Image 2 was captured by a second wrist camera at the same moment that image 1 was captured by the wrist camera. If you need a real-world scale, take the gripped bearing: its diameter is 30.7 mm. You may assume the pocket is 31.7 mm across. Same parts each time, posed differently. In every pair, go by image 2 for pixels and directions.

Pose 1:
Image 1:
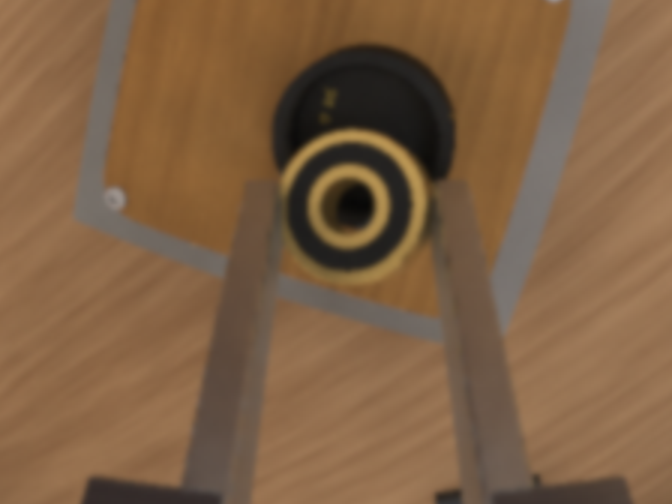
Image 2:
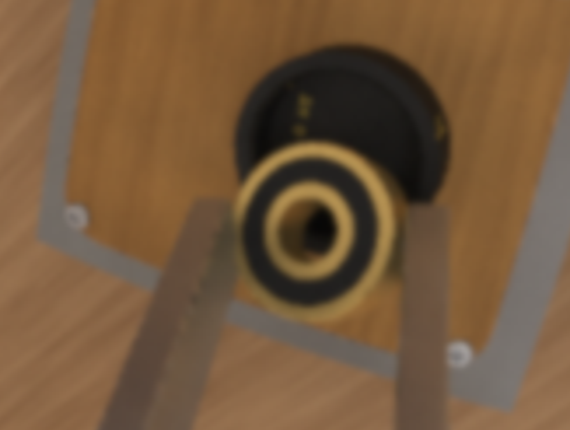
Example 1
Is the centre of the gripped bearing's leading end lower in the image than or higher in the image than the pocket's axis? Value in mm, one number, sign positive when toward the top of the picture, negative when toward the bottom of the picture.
-12.8

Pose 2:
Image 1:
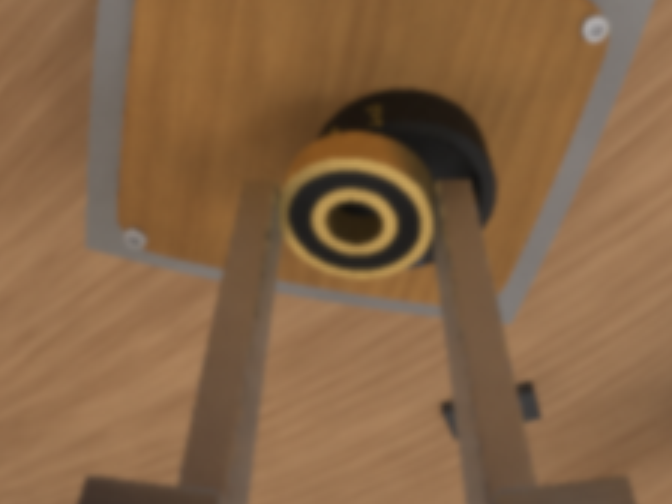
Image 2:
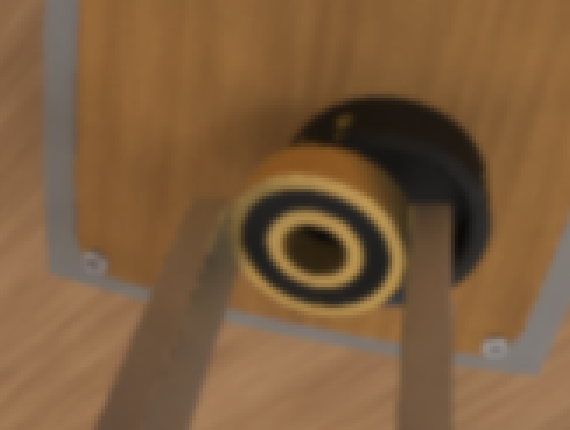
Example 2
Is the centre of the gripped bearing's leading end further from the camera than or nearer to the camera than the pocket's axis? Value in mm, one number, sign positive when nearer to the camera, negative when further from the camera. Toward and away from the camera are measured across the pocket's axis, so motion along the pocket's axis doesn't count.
1.5

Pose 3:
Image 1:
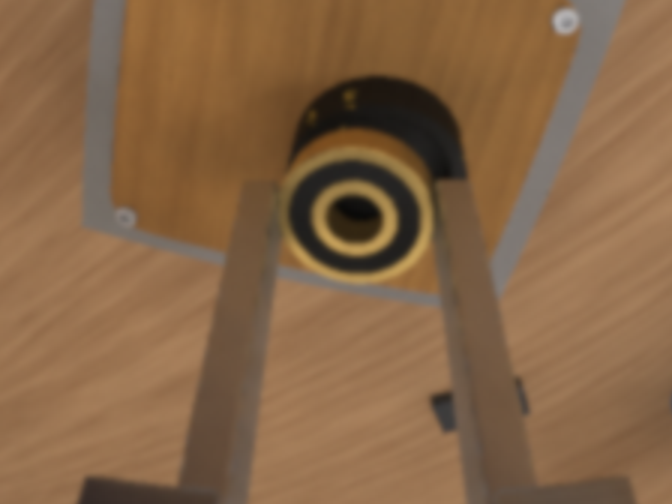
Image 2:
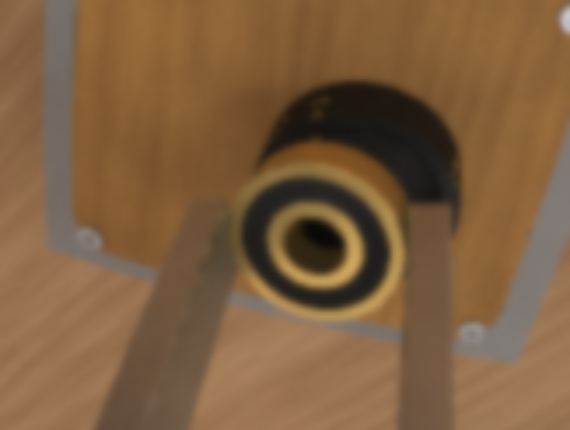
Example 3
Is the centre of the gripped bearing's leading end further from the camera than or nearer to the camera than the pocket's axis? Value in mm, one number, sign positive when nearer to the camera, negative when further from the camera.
1.8
